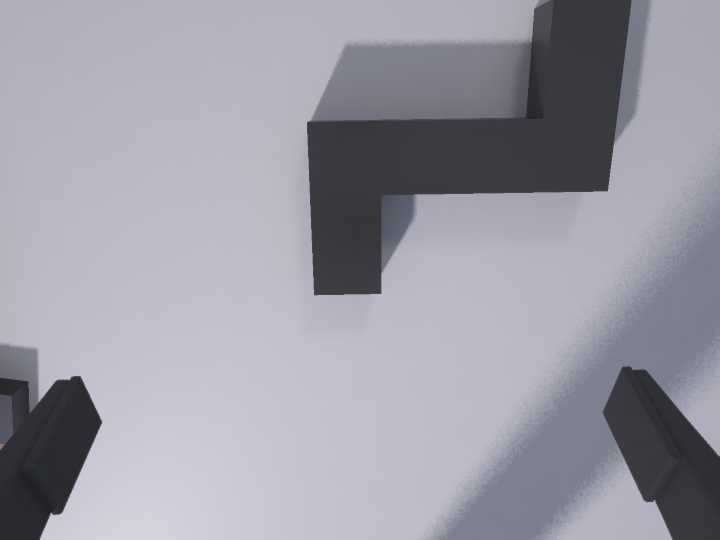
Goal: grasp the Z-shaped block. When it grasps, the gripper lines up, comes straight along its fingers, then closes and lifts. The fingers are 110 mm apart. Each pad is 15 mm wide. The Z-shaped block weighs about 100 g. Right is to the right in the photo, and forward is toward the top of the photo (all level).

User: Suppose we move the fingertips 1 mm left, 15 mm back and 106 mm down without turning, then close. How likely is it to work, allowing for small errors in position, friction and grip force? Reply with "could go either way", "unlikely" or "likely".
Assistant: could go either way

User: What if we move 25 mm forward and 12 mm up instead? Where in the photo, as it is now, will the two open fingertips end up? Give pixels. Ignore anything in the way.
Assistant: (40, 307) and (661, 298)

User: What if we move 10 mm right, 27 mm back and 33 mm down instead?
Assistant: (195, 422) and (577, 415)

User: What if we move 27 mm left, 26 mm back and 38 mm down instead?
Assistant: (74, 410) and (449, 403)

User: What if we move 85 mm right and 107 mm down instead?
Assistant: (425, 257) and (692, 254)

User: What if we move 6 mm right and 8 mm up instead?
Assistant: (104, 418) and (656, 408)

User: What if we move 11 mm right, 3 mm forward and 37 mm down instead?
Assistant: (192, 318) and (587, 311)

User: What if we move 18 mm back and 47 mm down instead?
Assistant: (173, 370) and (530, 364)

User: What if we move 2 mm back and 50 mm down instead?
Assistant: (170, 318) and (532, 312)
